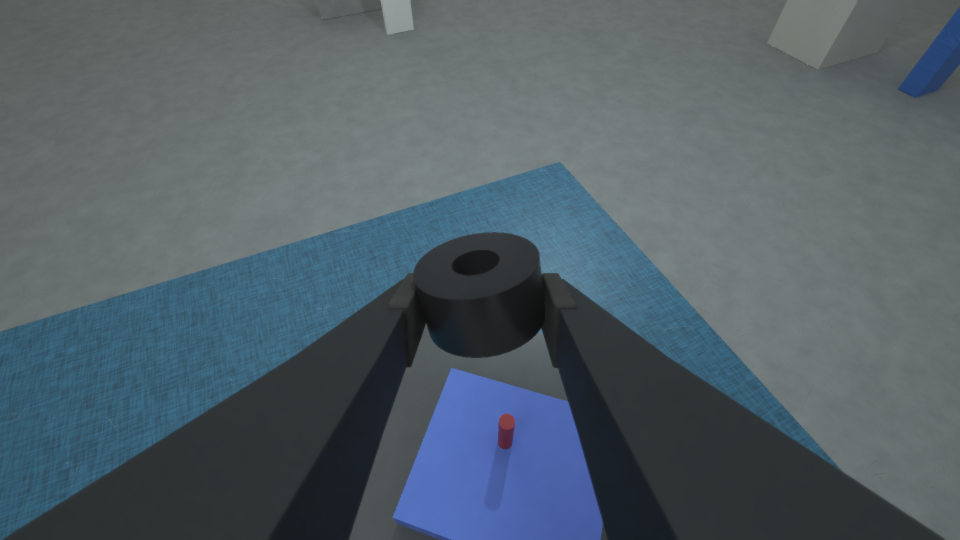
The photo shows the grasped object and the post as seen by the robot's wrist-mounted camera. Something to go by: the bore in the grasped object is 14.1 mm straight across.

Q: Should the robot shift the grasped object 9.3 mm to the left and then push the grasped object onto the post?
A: Not yet. That move goes the wrong way. Swing the grasped object's rear end 9.8° to the right and 18.8° toward the viewer, pivoting on its leading end. Shift the grasped object 9.3 mm to the right. Then slide it straight on.
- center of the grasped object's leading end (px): (486, 317)
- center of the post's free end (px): (506, 421)
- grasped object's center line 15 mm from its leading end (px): (478, 277)
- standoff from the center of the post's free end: 88.1 mm
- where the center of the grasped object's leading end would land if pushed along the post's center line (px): (486, 421)
